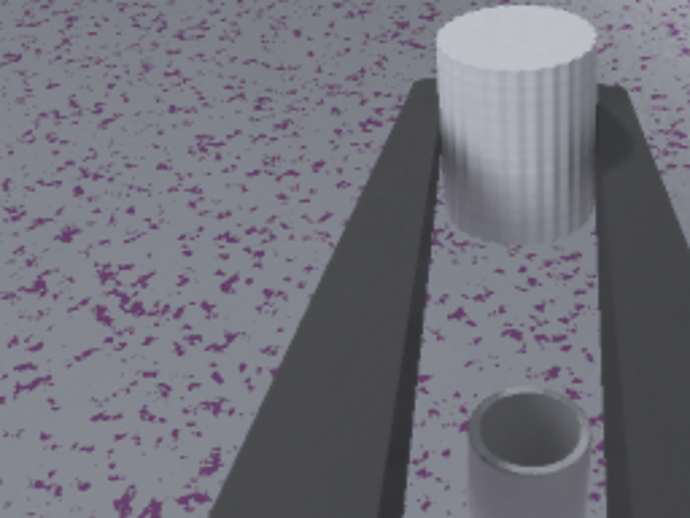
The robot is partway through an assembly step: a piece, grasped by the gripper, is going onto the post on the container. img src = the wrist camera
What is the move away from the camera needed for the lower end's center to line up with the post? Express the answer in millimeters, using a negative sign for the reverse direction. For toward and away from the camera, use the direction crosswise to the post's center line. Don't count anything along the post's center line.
-31
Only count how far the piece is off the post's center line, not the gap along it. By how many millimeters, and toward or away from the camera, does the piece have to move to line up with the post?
31 mm toward the camera.
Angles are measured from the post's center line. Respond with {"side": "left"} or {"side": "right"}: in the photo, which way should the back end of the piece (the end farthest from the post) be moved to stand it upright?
{"side": "right"}
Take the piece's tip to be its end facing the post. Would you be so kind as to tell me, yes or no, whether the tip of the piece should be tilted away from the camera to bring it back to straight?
Yes
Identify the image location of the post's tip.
(529, 428)
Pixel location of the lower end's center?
(519, 204)
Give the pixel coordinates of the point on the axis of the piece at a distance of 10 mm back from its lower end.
(517, 118)
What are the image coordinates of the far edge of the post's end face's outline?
(531, 385)
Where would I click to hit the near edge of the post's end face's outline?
(528, 476)
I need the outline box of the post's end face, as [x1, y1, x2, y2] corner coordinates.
[467, 385, 592, 475]
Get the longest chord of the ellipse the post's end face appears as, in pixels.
125
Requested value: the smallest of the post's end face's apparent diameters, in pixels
91
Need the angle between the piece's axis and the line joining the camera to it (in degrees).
59
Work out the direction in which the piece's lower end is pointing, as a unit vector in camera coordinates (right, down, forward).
[0.03, 0.87, 0.49]
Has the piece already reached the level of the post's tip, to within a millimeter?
Yes
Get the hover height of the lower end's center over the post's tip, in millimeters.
1
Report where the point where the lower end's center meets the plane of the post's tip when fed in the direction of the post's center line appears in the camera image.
(519, 211)
